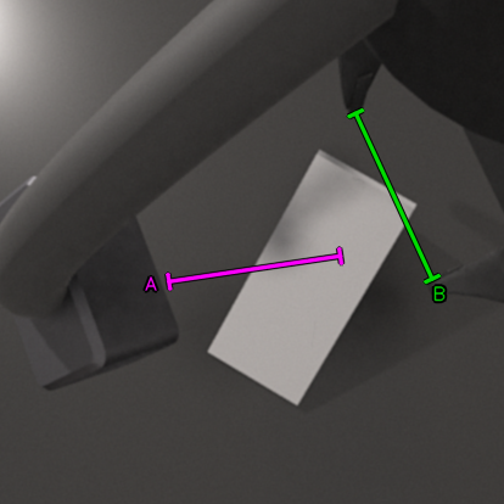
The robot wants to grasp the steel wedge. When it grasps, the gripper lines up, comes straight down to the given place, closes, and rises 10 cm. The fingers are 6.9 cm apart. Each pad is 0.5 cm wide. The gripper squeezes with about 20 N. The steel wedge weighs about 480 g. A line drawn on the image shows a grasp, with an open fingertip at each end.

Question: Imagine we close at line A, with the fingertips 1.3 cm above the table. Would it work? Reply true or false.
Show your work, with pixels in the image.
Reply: Open fingertips: (168, 281) and (340, 256)
Way in: a finger hits the steel wedge at (353, 245).
Answer: false
